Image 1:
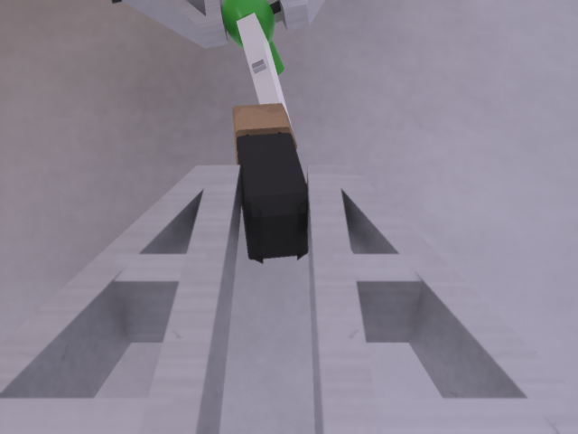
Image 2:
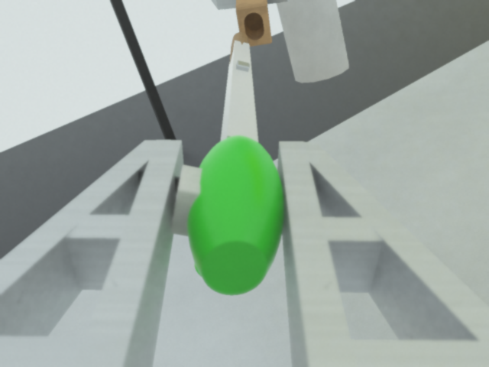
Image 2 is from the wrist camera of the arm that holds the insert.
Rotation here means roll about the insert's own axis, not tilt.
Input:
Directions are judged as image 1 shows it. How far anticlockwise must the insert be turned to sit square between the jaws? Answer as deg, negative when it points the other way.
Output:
-13.1

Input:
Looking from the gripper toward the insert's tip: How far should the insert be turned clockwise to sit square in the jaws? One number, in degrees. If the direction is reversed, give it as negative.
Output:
-13.1

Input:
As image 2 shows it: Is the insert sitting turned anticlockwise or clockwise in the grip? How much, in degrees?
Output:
clockwise, 13.1°

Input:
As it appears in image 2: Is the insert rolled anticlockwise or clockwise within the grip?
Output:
clockwise
